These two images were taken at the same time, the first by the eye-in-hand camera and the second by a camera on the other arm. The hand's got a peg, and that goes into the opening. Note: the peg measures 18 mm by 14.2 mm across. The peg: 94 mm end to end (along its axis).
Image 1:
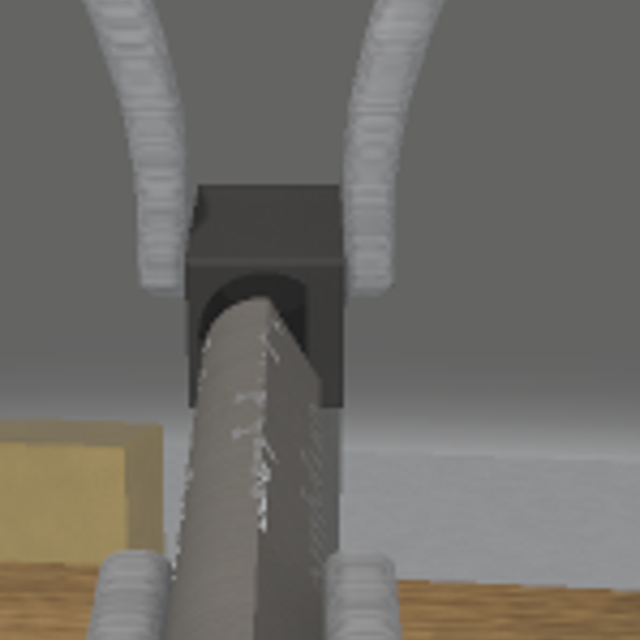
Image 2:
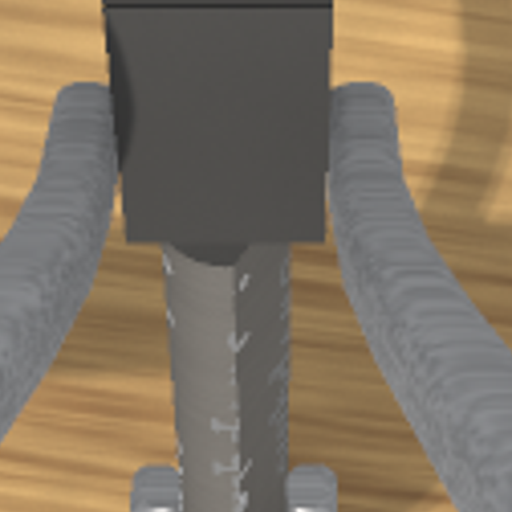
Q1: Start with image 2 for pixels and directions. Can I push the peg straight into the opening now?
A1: Not yet. Twist the peg 30° clockwise, as seen from its tail end. Then push it straight in.
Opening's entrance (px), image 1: (265, 336)
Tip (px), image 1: (264, 355)
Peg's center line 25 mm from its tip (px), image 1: (260, 426)
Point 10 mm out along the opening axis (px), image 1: (264, 361)
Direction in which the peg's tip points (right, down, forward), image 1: [-0.03, -0.47, 0.88]
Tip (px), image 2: (228, 212)
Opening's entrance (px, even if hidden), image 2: (228, 170)
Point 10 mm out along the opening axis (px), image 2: (229, 223)
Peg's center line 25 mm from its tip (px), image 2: (232, 330)
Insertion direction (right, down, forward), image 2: [0.00, -0.74, -0.68]
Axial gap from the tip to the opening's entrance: 8 mm
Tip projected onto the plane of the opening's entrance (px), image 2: (227, 170)
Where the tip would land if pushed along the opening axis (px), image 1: (265, 336)
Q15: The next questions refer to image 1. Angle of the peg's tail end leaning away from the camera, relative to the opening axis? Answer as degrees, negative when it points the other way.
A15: 0
